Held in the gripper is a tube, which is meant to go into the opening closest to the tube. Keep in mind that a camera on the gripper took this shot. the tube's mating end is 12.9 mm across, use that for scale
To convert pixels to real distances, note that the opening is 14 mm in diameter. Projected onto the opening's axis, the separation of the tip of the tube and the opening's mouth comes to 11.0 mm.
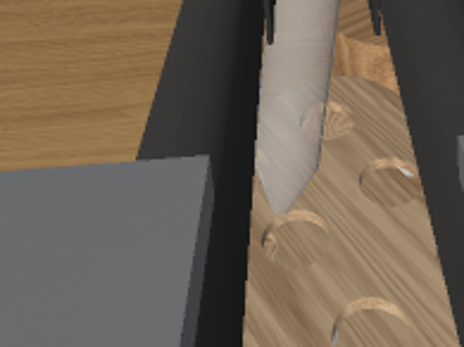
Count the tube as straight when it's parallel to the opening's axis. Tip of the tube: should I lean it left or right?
Right.

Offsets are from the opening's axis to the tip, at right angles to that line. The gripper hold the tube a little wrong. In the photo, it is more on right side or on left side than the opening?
Left side

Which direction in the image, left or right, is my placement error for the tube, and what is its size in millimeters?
Left, 2.6 mm

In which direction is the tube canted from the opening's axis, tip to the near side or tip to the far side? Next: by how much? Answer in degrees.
near side, 0.4 degrees

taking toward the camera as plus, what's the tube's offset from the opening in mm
+3.6 mm

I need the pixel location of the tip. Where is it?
(280, 208)

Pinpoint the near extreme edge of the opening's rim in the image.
(299, 268)

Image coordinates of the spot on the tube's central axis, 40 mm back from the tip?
(302, 22)

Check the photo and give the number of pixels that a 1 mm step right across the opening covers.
4.9

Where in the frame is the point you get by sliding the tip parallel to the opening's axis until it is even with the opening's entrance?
(284, 255)

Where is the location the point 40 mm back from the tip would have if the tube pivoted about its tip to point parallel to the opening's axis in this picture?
(260, 24)
